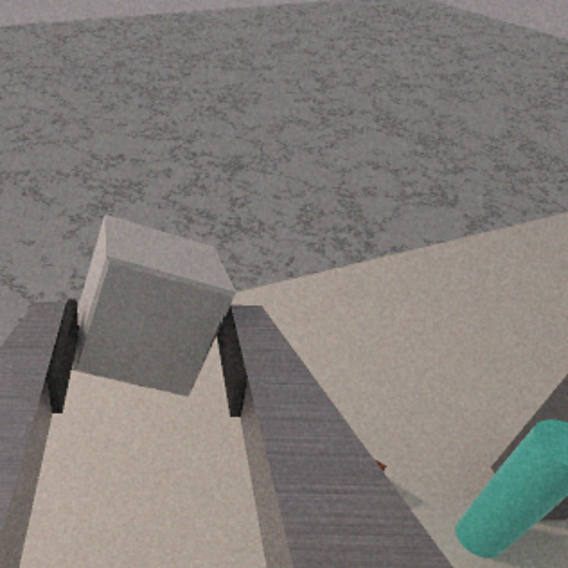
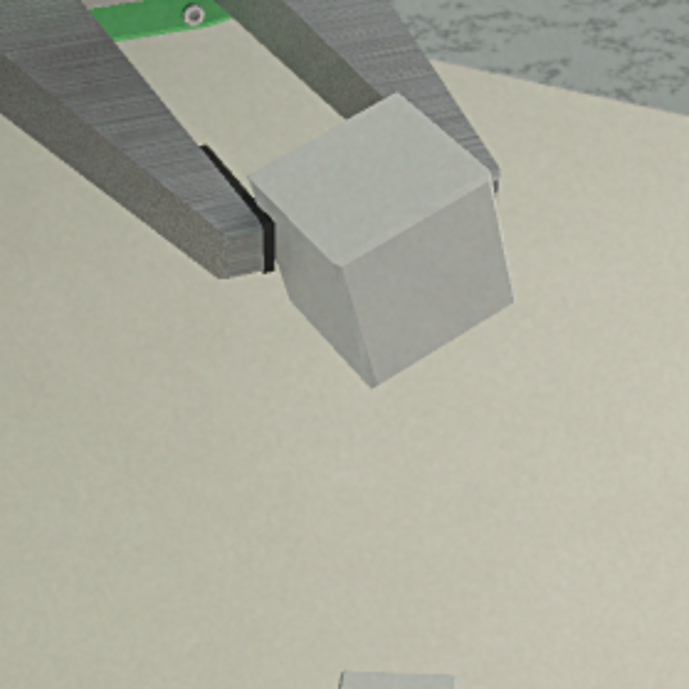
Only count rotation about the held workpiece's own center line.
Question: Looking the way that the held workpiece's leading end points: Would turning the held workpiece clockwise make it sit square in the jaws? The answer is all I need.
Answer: No
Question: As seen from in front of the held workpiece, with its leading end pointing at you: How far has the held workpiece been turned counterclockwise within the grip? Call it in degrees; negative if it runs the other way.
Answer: 17.5
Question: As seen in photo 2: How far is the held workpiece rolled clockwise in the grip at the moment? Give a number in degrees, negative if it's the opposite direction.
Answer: -17.5
